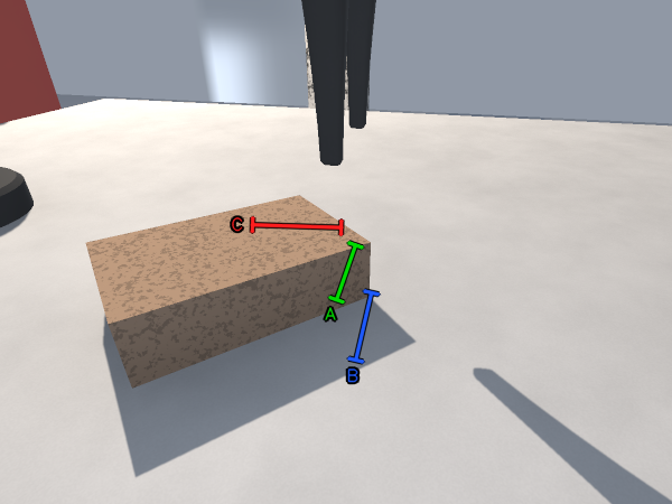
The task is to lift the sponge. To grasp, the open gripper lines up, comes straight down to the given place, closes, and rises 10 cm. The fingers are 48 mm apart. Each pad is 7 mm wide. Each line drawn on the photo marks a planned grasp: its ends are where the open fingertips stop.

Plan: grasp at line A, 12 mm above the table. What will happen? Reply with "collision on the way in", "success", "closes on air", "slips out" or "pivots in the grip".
slips out
